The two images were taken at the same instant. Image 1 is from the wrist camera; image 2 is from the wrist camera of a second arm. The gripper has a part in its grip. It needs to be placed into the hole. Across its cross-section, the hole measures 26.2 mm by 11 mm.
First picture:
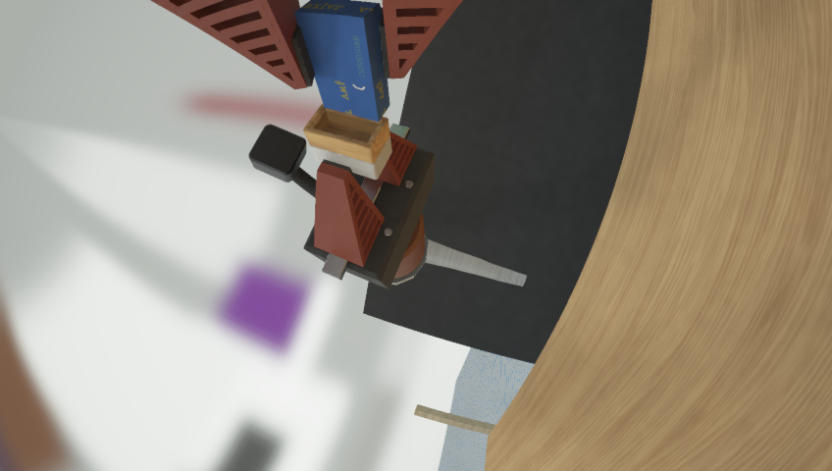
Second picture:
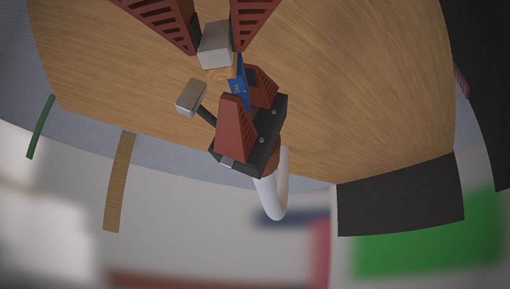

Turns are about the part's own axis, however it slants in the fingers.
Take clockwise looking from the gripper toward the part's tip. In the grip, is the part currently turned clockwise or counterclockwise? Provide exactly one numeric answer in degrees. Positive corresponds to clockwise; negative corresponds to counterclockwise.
26
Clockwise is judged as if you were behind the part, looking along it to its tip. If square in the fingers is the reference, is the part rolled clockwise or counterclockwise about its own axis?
Clockwise
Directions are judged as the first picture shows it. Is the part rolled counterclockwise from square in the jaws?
No
